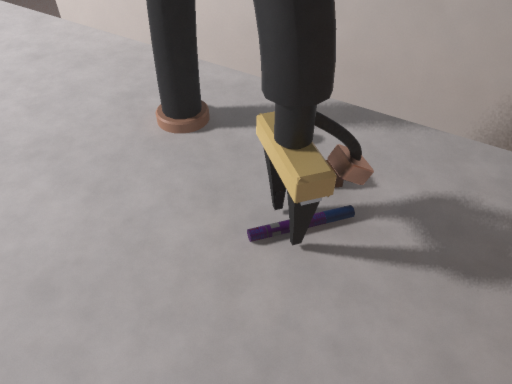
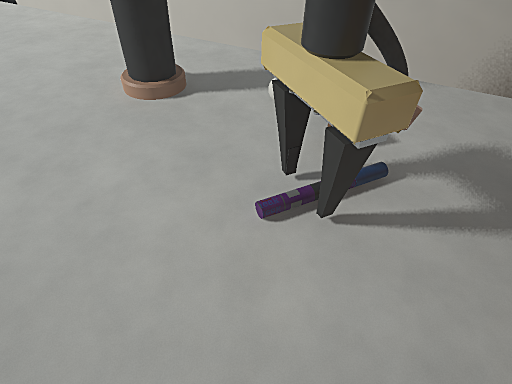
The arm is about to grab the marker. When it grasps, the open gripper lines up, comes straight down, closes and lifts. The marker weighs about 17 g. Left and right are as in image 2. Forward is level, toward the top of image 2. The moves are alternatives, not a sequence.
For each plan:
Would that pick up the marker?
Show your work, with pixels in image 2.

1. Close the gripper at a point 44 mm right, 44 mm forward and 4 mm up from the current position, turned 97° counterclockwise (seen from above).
Open fingertips: [322, 168] and [361, 152]
Their height above the table: 11 mm
Way in: clear.
Between the pads: nothing. They close 10 mm to the side of it.
Answer: No

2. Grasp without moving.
Open fingertips: [290, 174] and [321, 211]
Their height above the table: 7 mm
Way in: clear.
The fingers overlap it by 9 mm from their tips.
Width at the pads: 15 mm
Once gripped, the pads press on it head-on.
Weight: about 17 g
Center of mass: [325, 188], 20 mm horizontally from the middle of where it's gripped
The pads can hold that.
Answer: Yes

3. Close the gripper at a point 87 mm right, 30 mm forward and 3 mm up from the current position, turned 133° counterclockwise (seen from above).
Open fingertips: [385, 187] and [390, 155]
Their height above the table: 10 mm
Way in: clear.
The fingers overlap it by 7 mm from their tips.
They meet a corner or a slope.
That's too steep for friction to hold.
Answer: No

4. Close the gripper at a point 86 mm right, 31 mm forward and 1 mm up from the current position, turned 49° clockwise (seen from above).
Open fingertips: [382, 188] and [389, 156]
Their height above the table: 8 mm
Way in: clear.
The fingers overlap it by 9 mm from their tips.
They only catch its edge, so the first finger pushes it aside.
Answer: No

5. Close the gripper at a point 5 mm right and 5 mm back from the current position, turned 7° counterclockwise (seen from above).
Open fingertips: [293, 178] and [331, 214]
Their height above the table: 7 mm
Way in: clear.
The fingers overlap it by 9 mm from their tips.
Width at the pads: 16 mm
Once gripped, the pads press on it head-on.
Weight: about 17 g
Center of mass: [325, 188], 17 mm horizontally from the middle of where it's gripped
The pads can hold that.
Answer: Yes

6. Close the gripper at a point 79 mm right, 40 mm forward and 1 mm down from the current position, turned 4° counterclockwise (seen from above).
Open fingertips: [358, 153] and [396, 182]
Their height above the table: 6 mm
Way in: clear.
The fingers overlap it by 10 mm from their tips.
Width at the pads: 15 mm
Once gripped, the pads press on it head-on.
Weight: about 17 g
Center of mass: [325, 188], 68 mm horizontally from the middle of where it's gripped
The pads can hold that.
Answer: Yes

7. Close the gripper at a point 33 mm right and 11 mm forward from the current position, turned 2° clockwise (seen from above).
Open fingertips: [323, 167] and [354, 202]
Their height above the table: 7 mm
Way in: clear.
The fingers overlap it by 9 mm from their tips.
Width at the pads: 15 mm
Once gripped, the pads press on it head-on.
Weight: about 17 g
Center of mass: [325, 188], 15 mm horizontally from the middle of where it's gripped
The pads can hold that.
Answer: Yes

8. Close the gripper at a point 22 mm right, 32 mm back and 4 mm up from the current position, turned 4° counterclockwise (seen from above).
Open fingertips: [315, 194] and [357, 236]
Their height above the table: 11 mm
Way in: a finger hits the marker at [317, 185].
Answer: No
